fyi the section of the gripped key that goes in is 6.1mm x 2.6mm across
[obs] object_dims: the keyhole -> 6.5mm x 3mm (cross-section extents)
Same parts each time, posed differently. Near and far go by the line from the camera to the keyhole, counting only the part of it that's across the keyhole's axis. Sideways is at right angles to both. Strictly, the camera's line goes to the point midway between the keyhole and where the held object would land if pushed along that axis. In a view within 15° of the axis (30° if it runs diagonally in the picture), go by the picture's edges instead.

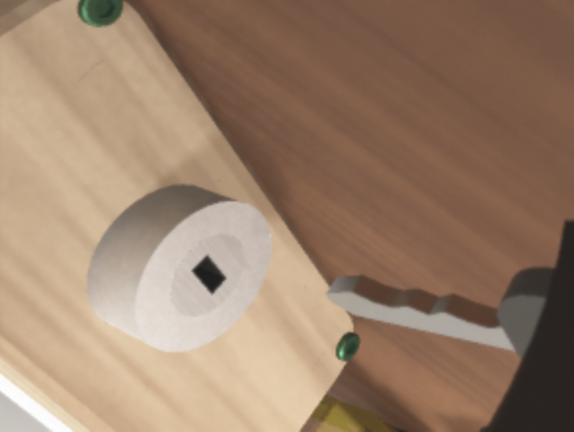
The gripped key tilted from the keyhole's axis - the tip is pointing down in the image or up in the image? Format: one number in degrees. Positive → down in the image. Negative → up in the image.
6
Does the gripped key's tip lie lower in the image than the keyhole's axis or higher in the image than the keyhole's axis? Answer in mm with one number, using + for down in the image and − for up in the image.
-4
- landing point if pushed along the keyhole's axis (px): (216, 243)

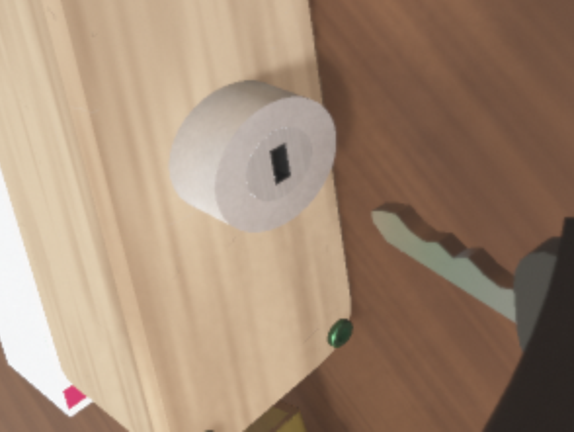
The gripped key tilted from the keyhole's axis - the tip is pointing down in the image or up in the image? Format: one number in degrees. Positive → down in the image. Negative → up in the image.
-5
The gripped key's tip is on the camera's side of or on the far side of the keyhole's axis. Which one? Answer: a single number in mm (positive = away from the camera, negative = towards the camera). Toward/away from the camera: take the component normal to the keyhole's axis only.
1
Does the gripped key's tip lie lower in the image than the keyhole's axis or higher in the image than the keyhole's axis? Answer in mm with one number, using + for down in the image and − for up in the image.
1
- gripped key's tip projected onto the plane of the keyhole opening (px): (282, 169)

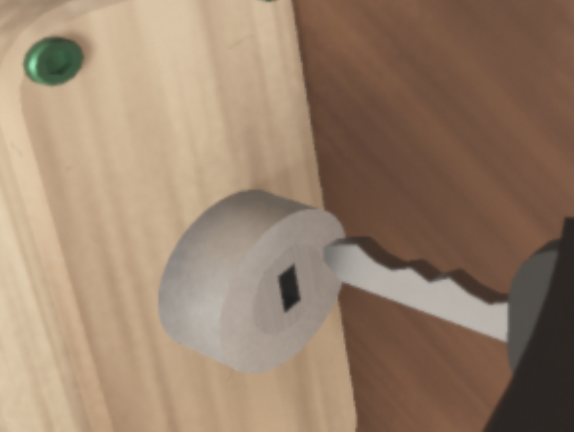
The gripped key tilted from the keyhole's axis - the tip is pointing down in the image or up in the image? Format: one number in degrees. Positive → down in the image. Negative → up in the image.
0
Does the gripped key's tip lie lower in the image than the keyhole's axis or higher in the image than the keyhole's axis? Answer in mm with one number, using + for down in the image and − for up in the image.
-6
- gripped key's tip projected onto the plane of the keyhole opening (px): (296, 237)

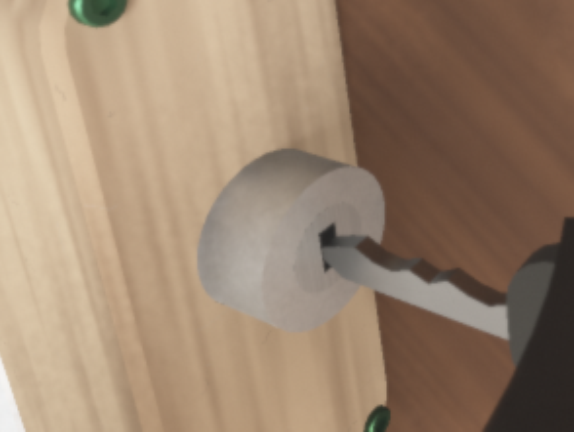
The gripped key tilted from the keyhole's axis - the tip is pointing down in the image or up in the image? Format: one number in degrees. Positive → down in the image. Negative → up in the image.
0
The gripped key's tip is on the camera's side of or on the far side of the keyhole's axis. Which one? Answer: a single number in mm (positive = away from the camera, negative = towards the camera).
0
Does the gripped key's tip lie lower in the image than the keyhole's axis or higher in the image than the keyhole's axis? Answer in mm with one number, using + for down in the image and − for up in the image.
0
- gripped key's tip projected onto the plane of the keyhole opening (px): (329, 247)
